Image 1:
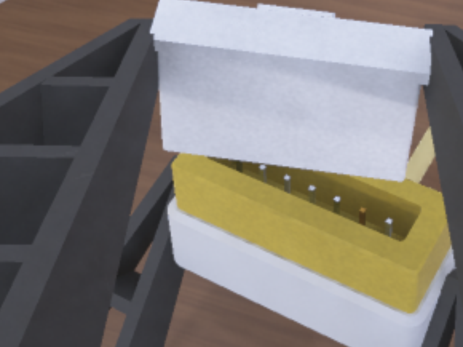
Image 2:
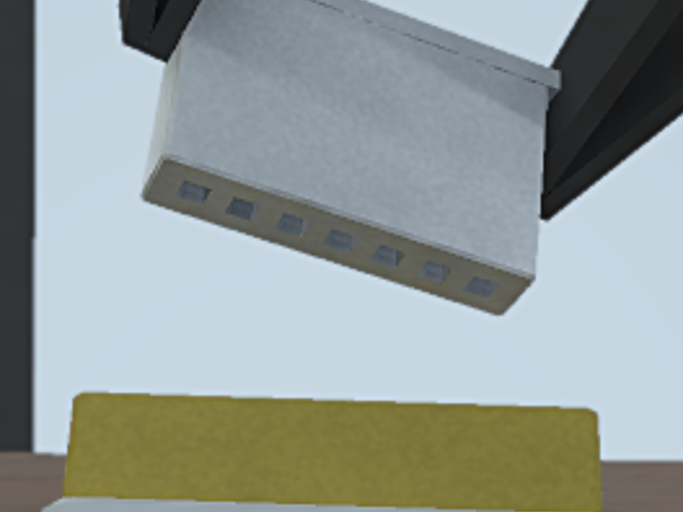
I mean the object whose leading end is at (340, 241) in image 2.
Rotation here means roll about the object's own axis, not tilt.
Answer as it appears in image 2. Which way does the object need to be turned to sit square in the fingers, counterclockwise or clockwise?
clockwise
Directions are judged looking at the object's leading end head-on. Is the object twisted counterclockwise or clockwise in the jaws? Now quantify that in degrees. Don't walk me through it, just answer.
counterclockwise, 7 degrees
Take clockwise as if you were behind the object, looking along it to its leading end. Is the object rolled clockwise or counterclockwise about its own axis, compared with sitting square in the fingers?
clockwise
